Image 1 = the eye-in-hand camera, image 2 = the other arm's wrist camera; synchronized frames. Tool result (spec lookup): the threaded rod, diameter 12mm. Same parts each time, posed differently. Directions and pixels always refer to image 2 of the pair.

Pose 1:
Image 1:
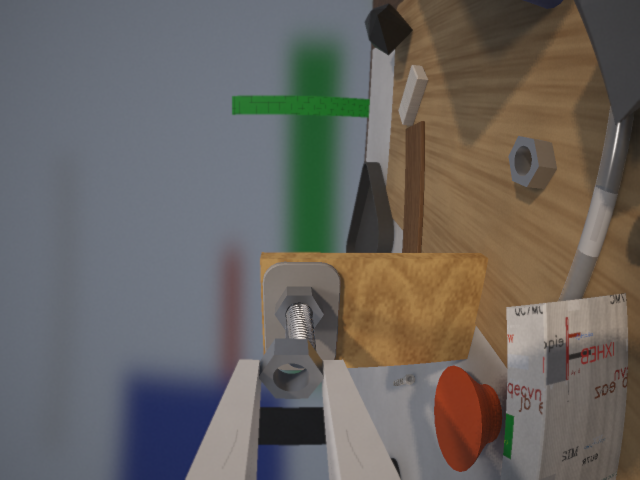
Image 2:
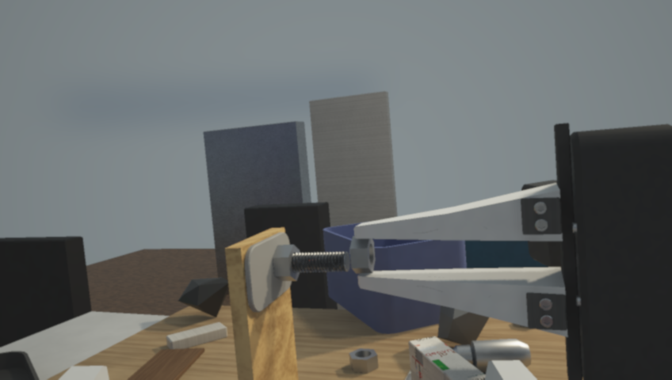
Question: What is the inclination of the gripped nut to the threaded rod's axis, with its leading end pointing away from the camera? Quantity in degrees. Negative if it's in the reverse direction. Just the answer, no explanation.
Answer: 0.0
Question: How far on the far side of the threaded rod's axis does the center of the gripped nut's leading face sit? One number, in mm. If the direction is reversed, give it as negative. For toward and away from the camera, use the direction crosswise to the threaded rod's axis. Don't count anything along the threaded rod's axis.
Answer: 0.4
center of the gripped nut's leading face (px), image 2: (354, 254)

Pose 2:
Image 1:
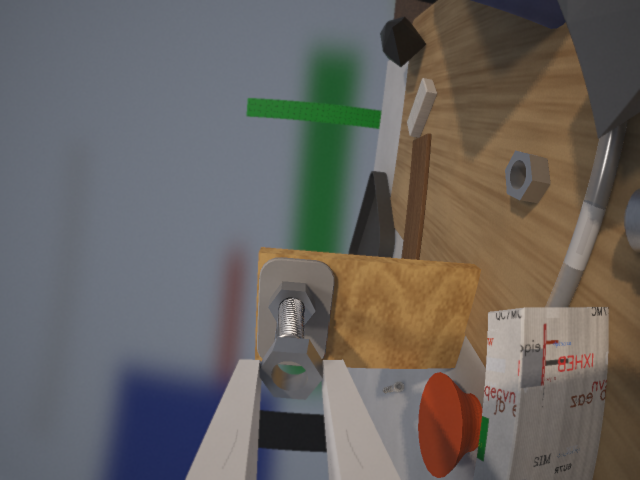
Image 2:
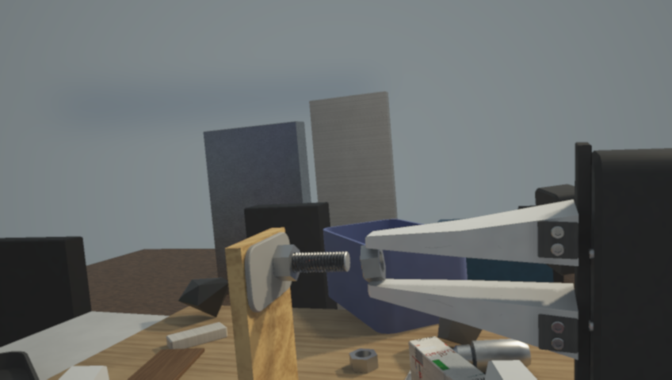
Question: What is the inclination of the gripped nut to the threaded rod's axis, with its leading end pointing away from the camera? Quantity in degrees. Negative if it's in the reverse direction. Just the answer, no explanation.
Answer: -0.9
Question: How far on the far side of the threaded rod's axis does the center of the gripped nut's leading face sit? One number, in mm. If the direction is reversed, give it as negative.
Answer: 1.1
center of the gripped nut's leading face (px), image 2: (364, 264)

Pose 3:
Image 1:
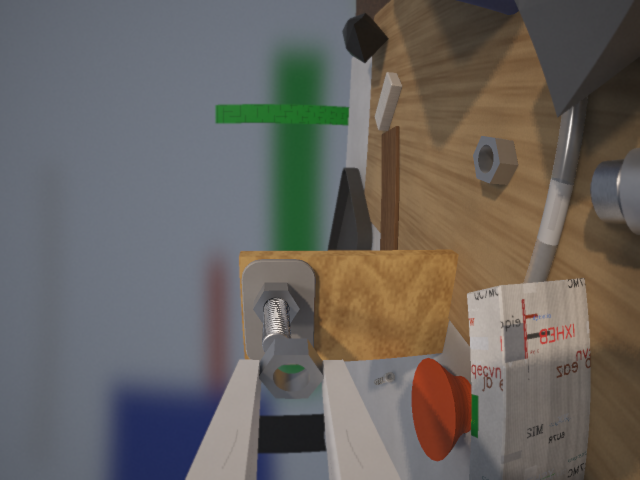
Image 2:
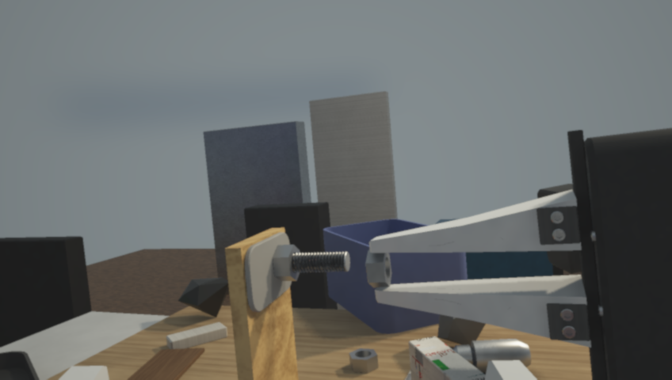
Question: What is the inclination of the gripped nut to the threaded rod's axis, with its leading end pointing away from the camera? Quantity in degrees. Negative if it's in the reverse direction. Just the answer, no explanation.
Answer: 2.0
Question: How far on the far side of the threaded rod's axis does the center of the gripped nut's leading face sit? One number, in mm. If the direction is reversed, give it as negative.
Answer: 2.9
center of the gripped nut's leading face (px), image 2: (370, 268)

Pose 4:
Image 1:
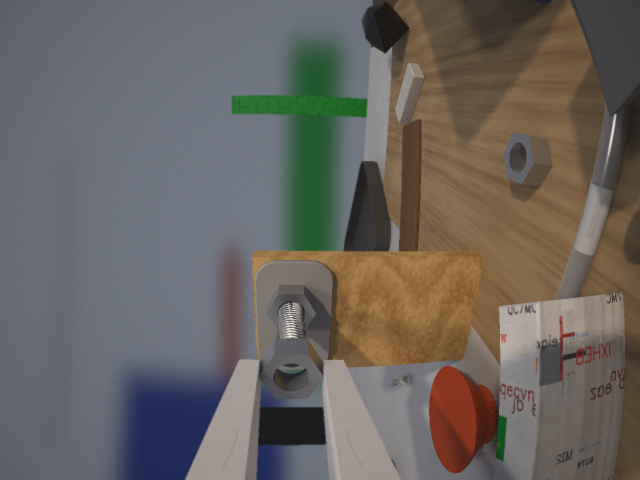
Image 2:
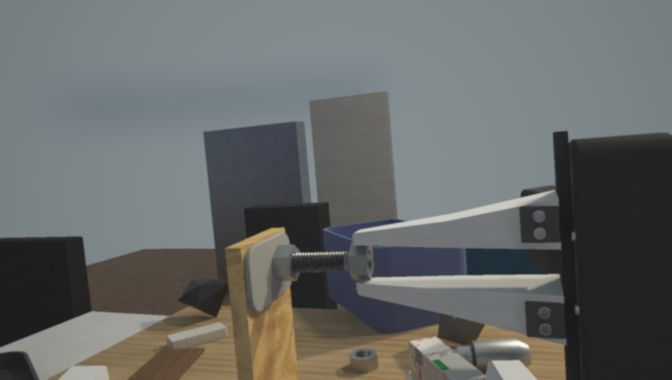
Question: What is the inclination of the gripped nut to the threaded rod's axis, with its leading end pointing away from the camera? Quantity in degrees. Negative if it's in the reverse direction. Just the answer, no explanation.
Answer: 0.0
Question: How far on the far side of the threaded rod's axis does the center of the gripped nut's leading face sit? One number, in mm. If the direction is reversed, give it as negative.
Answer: 0.0
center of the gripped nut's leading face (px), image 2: (352, 261)
